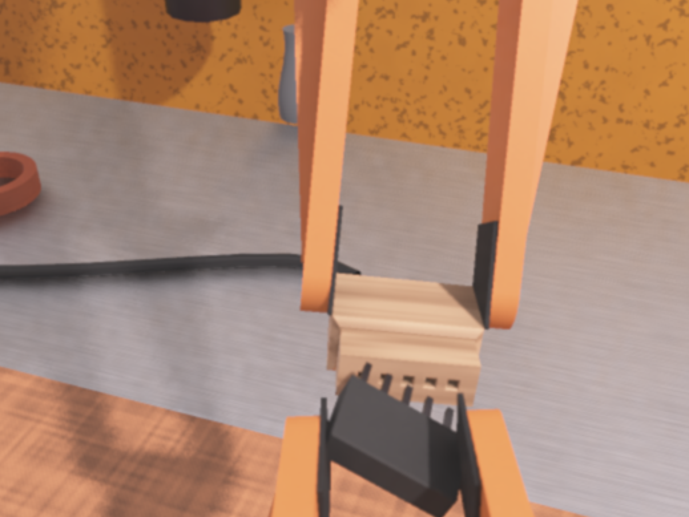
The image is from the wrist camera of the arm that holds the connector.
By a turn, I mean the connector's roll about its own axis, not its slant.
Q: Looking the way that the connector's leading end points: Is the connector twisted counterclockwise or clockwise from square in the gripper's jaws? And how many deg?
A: 29° clockwise
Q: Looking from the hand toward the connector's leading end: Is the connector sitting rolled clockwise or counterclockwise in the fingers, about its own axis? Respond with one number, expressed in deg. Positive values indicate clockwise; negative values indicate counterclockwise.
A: +29
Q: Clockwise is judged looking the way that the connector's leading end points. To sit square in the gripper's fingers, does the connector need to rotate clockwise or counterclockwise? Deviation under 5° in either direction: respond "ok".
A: Counterclockwise
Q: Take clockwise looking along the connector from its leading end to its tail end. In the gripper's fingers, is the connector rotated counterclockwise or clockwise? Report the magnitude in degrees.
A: 29° counterclockwise
